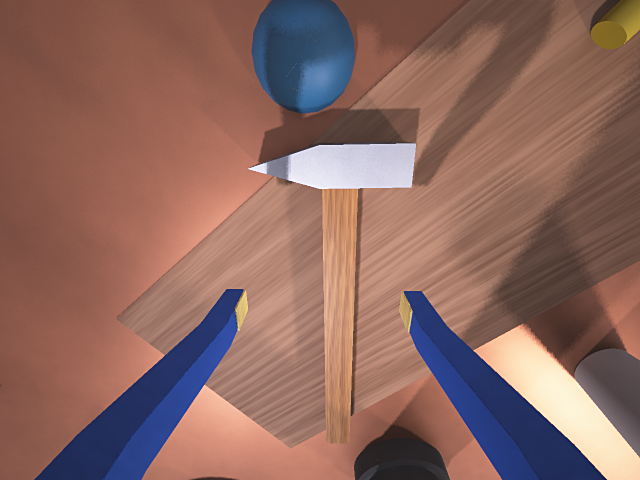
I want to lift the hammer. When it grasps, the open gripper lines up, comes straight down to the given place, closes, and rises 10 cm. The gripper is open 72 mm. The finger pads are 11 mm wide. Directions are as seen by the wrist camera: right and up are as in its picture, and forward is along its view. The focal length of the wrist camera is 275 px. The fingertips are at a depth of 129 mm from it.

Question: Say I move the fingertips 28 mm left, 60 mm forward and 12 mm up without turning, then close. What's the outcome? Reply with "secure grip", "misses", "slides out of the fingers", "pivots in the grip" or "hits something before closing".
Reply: hits something before closing

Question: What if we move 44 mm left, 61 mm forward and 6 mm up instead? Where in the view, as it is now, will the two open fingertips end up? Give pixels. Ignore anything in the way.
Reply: (207, 272) and (310, 273)

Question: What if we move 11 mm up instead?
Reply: (247, 277) and (400, 278)

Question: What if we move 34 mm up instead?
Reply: (247, 228) and (400, 229)

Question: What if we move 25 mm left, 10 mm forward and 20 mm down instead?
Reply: (204, 333) and (345, 335)
